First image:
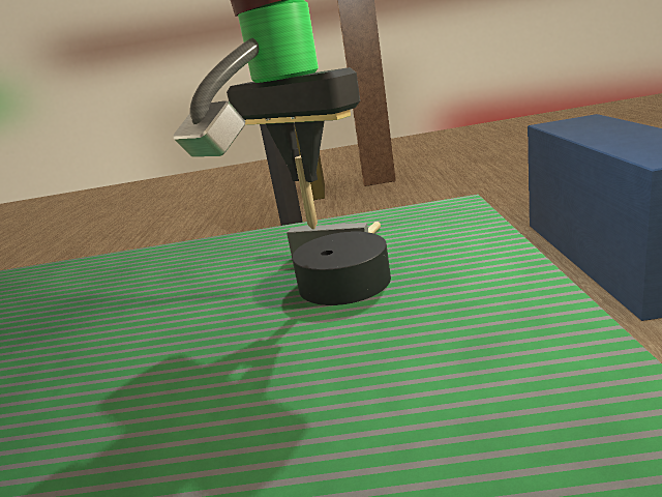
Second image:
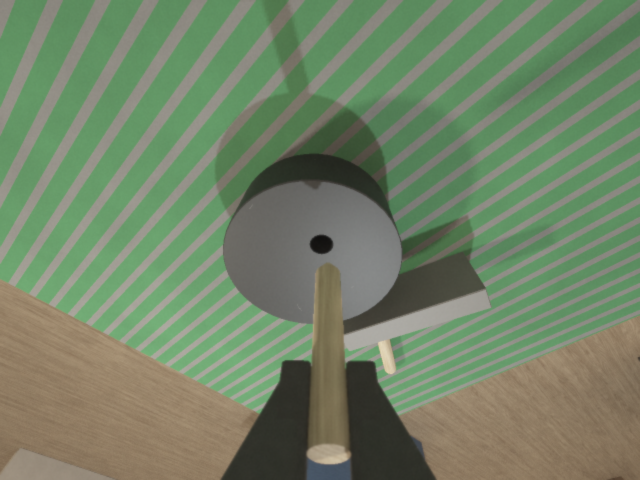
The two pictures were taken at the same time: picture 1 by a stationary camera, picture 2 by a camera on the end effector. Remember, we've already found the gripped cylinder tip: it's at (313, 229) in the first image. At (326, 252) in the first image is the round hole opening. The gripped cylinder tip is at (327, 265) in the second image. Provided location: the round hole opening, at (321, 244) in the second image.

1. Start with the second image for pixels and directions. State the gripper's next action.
Move the gripped cylinder 3.2 mm left and 8.9 mm farther from the camera. Then guide it straight in.

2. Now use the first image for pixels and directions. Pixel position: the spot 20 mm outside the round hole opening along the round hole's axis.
(323, 234)

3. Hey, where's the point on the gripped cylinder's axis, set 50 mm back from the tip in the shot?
(304, 179)

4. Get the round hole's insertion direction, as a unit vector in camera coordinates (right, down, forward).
[0.16, 0.92, 0.36]

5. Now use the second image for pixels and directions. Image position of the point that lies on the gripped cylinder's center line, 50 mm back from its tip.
(328, 369)

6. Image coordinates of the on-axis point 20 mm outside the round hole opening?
(320, 268)

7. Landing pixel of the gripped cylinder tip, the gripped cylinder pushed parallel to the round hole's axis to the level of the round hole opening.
(327, 230)

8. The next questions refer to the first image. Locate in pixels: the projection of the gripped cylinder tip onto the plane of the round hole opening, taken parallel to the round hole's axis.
(318, 255)
